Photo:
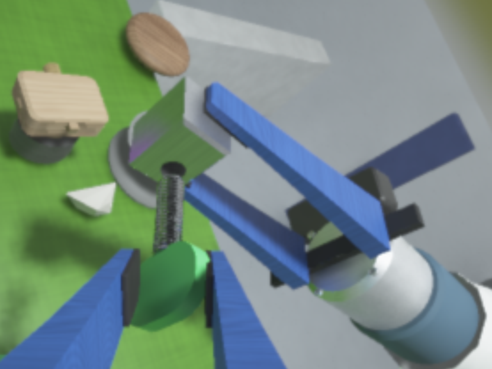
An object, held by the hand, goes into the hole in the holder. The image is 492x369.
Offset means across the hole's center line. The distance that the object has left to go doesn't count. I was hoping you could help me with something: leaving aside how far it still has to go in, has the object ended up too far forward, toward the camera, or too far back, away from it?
forward

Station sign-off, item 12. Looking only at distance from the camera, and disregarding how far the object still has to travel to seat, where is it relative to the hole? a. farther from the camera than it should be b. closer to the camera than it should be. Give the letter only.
b
